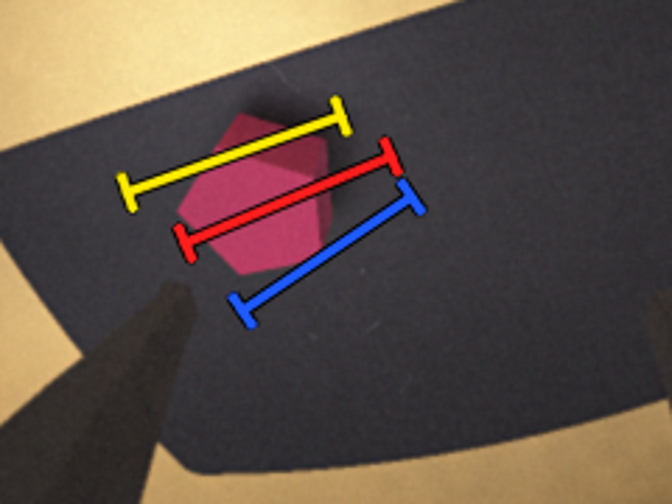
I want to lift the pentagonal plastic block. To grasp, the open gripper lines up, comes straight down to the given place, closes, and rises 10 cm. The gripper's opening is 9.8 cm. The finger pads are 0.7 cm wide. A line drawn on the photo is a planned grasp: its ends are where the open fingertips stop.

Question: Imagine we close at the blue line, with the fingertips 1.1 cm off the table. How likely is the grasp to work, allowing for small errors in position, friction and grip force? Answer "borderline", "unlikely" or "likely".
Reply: unlikely
